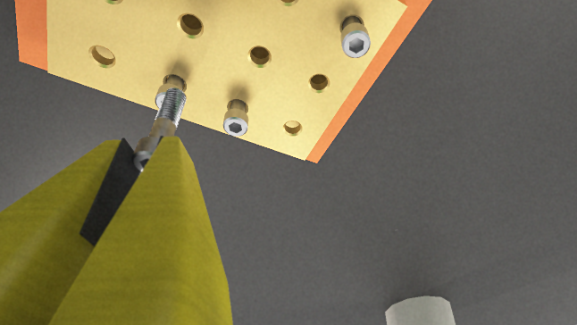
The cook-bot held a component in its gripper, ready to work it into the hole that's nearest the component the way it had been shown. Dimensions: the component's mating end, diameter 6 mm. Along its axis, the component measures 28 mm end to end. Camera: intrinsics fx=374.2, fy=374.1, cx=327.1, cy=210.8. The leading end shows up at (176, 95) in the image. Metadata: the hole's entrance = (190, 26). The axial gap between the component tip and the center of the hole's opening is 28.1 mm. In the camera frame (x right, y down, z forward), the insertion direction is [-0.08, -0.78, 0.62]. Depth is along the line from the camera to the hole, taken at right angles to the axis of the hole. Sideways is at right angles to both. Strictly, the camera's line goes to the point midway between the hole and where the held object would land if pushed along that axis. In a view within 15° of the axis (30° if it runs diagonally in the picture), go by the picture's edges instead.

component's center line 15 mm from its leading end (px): (163, 130)
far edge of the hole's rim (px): (187, 35)
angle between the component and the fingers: 0°
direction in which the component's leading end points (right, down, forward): [0.01, -0.82, 0.57]
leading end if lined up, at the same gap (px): (175, 72)
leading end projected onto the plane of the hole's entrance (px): (190, 47)
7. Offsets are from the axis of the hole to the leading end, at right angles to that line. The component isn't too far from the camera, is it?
Yes, it is.
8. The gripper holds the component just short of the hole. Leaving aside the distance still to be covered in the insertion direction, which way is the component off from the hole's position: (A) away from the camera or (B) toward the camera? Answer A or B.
A
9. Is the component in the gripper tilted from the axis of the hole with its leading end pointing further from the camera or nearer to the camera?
nearer
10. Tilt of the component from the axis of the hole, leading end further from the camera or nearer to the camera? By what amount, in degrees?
nearer, 6°
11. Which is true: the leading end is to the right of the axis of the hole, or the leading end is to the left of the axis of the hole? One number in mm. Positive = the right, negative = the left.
2.0
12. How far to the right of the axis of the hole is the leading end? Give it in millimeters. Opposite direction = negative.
2.0
